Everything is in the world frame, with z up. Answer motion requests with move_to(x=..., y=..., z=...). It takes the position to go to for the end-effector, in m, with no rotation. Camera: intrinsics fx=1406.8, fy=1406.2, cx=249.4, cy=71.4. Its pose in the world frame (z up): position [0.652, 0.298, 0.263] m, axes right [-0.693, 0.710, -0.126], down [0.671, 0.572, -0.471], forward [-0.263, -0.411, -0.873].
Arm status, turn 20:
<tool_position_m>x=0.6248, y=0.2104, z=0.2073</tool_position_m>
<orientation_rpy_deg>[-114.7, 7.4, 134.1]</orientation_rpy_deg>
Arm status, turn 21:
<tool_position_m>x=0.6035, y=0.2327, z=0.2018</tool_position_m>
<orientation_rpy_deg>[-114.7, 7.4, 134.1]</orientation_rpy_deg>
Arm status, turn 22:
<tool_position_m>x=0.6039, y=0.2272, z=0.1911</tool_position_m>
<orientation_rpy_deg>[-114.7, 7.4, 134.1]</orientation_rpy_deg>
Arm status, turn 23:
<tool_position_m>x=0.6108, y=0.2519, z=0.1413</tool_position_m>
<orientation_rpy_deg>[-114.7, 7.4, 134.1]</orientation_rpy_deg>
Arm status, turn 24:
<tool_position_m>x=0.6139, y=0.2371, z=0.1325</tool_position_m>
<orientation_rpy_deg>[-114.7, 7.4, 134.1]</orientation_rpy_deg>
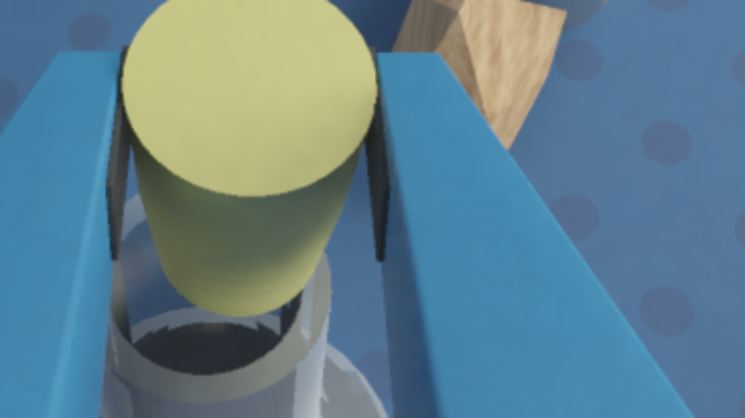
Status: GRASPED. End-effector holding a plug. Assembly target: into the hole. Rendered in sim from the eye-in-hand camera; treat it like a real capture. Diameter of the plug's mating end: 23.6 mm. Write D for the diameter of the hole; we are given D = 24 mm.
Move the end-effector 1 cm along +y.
move_to(x=0.6139, y=0.2471, z=0.1325)

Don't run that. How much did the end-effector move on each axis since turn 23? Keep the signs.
x=0.0031, y=-0.0148, z=-0.0088
